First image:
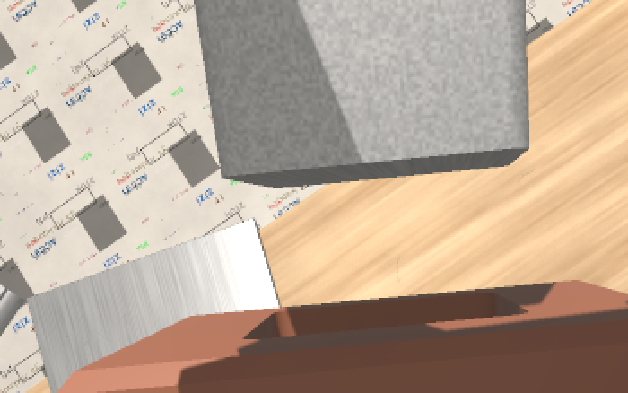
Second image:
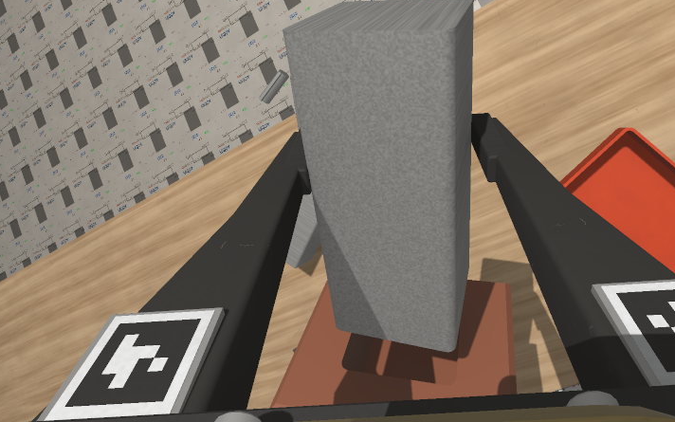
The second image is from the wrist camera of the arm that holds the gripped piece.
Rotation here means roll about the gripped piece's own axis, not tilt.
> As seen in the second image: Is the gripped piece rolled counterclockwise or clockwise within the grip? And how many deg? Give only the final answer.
Clockwise, 17°
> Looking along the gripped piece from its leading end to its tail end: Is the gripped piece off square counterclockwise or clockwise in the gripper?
Counterclockwise
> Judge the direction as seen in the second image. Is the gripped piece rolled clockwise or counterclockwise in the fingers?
Clockwise
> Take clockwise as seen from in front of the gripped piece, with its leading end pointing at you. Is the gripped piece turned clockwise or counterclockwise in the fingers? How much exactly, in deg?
Counterclockwise, 17°
